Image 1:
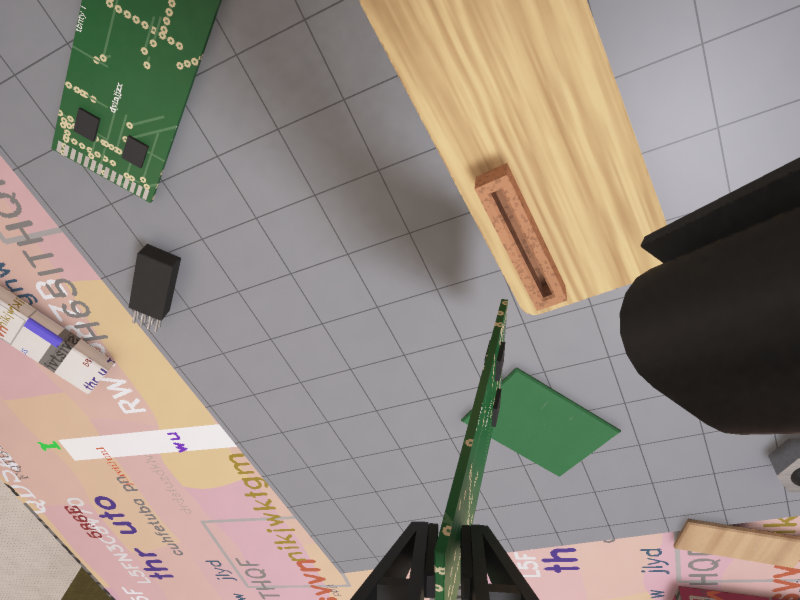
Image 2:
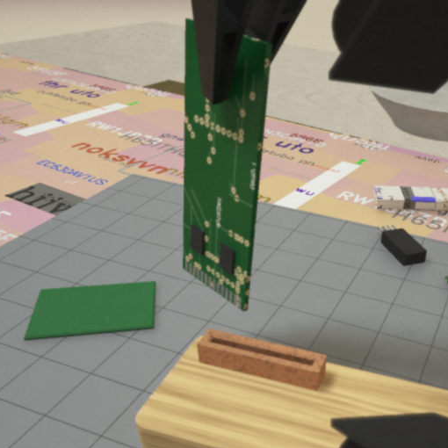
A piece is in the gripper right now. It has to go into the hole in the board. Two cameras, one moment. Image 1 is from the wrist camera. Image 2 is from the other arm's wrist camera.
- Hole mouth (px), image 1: x=523, y=247
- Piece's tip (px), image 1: x=501, y=349
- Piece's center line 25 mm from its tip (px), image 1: x=484, y=417
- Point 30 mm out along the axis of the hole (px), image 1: x=525, y=323
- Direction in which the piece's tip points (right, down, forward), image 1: [0.28, -0.53, 0.80]
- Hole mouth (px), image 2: x=261, y=349
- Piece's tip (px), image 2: x=213, y=288
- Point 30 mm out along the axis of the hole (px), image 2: x=258, y=257
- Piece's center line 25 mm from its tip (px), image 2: x=217, y=211
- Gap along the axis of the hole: 6.3 mm
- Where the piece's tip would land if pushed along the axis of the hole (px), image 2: x=215, y=305
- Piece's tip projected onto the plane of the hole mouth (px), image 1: x=501, y=333
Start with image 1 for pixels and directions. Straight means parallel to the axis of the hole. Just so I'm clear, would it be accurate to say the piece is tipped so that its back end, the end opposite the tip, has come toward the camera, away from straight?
Yes
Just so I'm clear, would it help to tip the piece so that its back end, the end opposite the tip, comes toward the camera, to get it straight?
No
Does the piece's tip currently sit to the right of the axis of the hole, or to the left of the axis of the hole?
Left
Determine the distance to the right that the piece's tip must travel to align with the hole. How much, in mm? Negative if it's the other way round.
+5.4
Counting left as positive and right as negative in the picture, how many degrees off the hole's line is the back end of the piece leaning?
7.3°
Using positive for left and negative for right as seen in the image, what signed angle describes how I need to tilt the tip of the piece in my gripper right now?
7.3°
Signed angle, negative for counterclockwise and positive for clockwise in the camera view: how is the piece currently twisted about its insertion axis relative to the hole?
27.4°
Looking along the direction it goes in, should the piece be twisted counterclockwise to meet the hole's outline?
Yes.
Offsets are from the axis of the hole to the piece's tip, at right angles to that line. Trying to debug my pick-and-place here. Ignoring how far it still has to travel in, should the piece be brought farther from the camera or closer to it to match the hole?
Closer
